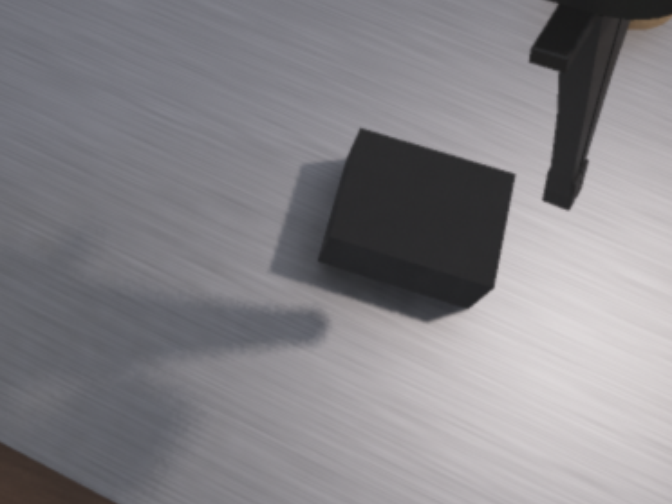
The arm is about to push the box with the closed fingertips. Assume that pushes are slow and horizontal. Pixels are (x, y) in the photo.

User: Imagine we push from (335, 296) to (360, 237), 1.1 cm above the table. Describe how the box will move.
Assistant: It slides, and turns clockwise by about 25° (seen from above).
